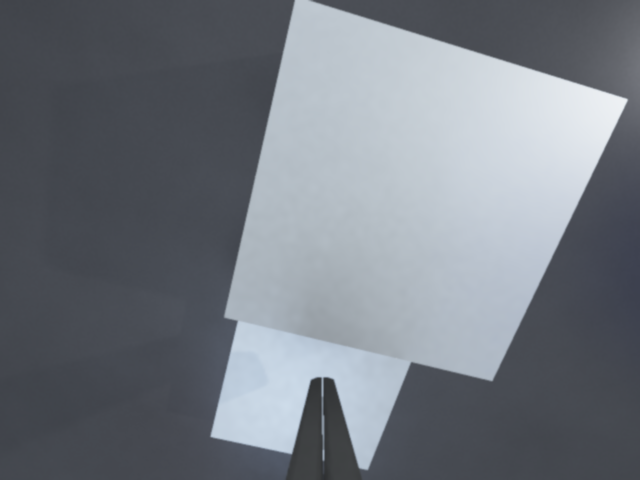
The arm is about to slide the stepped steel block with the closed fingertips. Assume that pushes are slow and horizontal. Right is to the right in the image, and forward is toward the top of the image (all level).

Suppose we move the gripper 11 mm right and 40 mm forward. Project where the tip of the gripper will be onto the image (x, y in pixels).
[369, 251]

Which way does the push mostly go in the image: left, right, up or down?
up

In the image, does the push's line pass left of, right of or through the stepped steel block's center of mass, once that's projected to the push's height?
Through it

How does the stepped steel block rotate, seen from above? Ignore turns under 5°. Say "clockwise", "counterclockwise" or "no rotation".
no rotation

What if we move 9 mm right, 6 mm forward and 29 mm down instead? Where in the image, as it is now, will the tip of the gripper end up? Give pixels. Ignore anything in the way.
[348, 318]
